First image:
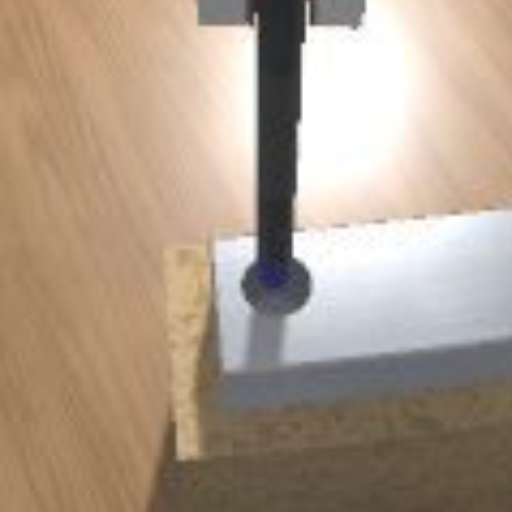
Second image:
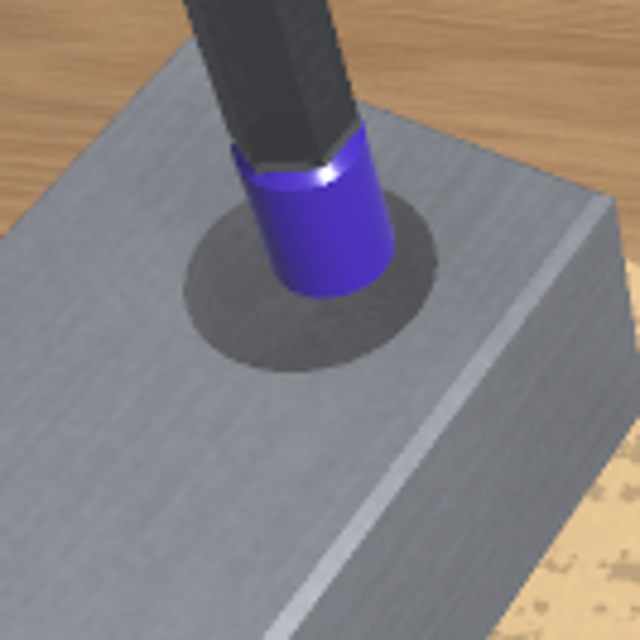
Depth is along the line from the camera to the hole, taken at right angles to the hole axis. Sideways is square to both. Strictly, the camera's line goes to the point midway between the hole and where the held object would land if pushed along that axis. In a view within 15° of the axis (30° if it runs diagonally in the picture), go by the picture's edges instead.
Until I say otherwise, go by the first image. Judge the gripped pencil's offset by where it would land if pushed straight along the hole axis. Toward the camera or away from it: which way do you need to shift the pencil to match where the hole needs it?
Toward

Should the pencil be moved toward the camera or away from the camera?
toward the camera

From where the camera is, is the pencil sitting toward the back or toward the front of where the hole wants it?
back

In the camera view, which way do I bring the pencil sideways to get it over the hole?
To the right

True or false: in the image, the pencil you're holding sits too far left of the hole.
True
